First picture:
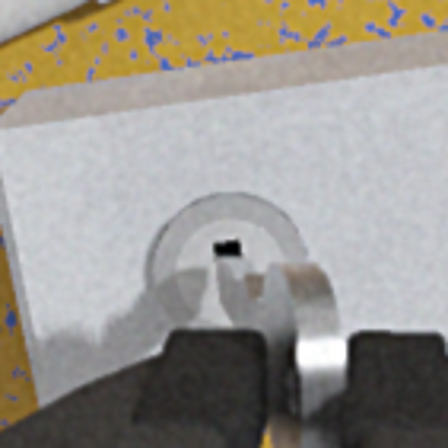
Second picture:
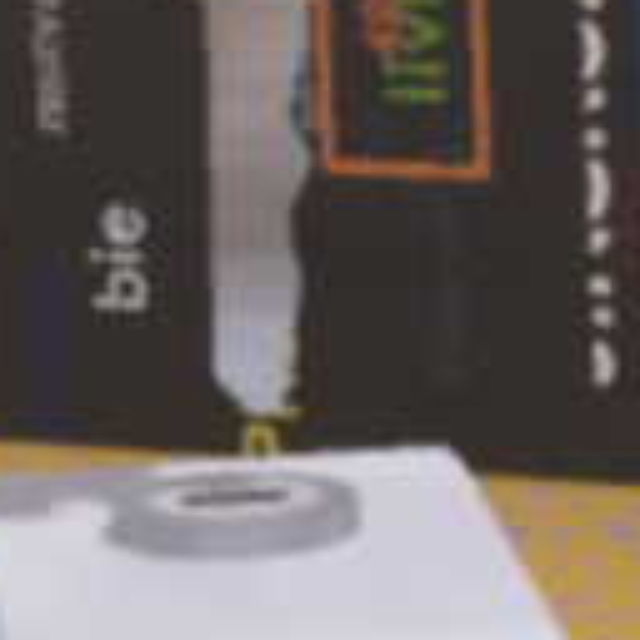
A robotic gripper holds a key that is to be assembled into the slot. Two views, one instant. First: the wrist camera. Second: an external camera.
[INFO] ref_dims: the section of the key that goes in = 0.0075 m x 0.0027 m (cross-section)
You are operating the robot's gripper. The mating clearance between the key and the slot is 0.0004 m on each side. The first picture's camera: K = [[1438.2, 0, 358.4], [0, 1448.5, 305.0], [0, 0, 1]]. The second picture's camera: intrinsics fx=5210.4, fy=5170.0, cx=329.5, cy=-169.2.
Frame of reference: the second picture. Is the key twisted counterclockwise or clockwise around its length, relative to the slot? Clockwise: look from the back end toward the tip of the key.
Clockwise
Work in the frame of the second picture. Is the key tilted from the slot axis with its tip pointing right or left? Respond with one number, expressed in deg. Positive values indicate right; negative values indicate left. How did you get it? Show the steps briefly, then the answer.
Tip at (266, 405)
30 mm back along its center line: (259, 38)
If it were straight, that would be at (249, 23)
The difference has a component of 8.8 px right
At about 13.13 px/mm, that's 8.8 / 13.13 = 0.7 mm
Its back end leans asin(0.7 / 30) = 1° that way, so its tip points left
Final answer: -1
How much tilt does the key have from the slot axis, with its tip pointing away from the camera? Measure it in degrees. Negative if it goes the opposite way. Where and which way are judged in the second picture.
+10
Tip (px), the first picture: (227, 266)
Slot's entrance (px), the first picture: (231, 272)
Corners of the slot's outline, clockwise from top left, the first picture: (211, 242), (240, 238), (250, 302), (222, 307)
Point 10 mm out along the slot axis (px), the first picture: (230, 295)
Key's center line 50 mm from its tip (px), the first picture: (317, 393)
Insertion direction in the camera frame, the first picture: [-0.07, -0.28, 0.96]
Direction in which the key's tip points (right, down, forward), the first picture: [-0.24, -0.24, 0.94]
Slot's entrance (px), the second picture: (235, 498)
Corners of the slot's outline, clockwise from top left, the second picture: (180, 496), (286, 490), (290, 499), (183, 506)
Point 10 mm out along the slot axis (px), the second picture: (229, 371)
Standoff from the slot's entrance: 7.2 mm
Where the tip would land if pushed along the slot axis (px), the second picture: (269, 496)
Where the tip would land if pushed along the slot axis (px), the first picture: (228, 251)
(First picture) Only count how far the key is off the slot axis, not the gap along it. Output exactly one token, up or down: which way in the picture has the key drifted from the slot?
up
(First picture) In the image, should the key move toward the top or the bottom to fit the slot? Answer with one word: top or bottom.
bottom
